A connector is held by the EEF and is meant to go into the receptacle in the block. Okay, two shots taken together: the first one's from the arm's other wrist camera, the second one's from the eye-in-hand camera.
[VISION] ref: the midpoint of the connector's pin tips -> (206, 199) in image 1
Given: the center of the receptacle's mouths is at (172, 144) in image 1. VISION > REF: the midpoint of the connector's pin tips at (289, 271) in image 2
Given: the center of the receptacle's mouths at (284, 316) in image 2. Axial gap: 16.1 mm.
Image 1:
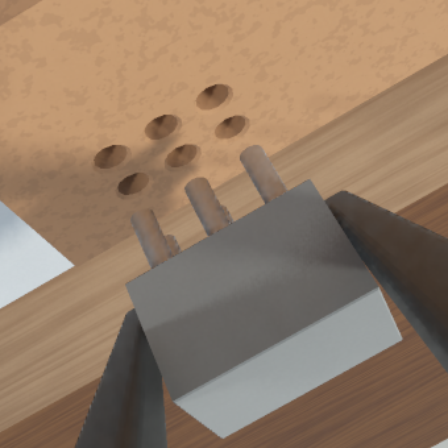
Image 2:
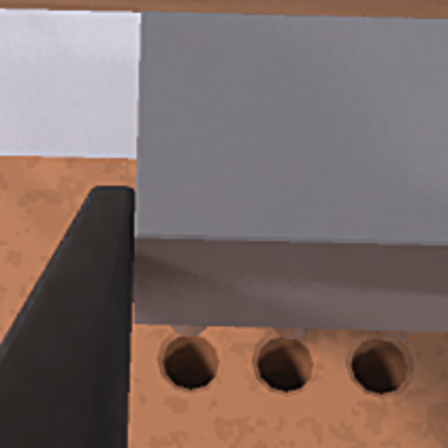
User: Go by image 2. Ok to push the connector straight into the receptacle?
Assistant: Yes. It's lined up and straight, so guide it straight in.
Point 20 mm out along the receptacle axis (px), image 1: (210, 217)
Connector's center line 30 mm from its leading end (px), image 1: (273, 329)
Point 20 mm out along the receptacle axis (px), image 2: (300, 255)
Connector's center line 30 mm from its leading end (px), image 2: (317, 158)
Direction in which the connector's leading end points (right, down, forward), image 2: [-0.02, 0.56, 0.83]
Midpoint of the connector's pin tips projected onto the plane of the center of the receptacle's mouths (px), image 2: (277, 319)
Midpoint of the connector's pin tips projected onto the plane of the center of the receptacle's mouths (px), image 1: (175, 141)
